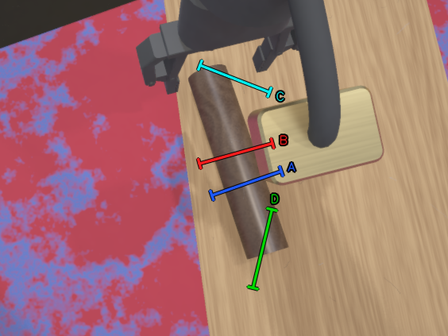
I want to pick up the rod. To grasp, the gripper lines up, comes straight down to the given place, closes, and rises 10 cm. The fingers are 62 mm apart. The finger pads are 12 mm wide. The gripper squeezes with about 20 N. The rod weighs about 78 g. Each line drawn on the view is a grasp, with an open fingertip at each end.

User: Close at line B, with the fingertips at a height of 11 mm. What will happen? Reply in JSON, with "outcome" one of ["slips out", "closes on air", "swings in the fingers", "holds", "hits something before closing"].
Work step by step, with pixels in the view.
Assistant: Open fingertips: [199, 163] and [272, 143]
Way in: clear.
The fingers overlap it by 22 mm from their tips.
Width at the pads: 32 mm
Once gripped, the pads press on it head-on.
Weight: about 78 g
Center of mass: [236, 159], 6 mm horizontally from the middle of where it's gripped
The pads can hold that.
Answer: {"outcome": "holds"}
